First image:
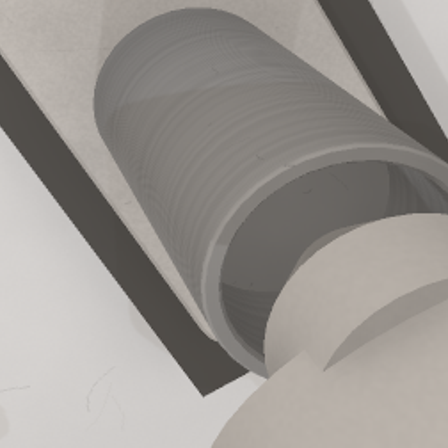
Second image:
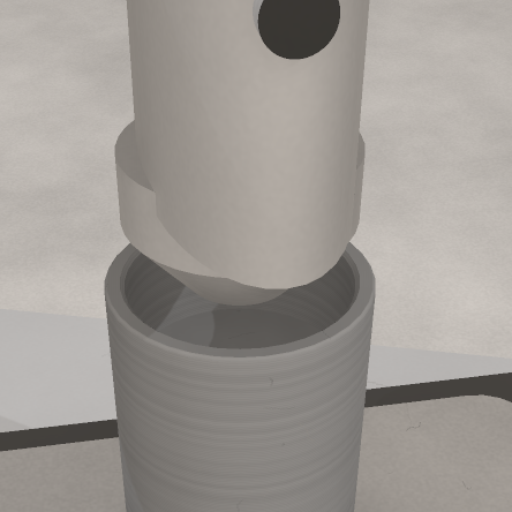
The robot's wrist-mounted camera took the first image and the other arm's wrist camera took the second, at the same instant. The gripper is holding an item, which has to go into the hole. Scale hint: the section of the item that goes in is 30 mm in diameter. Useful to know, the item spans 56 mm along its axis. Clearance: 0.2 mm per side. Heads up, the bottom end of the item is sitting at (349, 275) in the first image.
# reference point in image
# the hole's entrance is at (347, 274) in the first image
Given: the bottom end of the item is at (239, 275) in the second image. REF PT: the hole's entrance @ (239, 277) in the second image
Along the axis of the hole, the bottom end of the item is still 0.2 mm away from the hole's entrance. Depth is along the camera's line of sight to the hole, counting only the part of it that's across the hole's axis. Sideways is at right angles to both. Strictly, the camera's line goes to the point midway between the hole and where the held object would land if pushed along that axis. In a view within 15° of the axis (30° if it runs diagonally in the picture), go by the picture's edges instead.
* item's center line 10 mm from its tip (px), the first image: (404, 336)
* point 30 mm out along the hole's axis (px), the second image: (239, 52)
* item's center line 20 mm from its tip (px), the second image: (239, 133)
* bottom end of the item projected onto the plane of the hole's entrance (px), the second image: (239, 276)
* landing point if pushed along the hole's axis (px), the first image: (348, 274)
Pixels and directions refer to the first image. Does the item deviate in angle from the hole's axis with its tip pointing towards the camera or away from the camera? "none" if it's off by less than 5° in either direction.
none
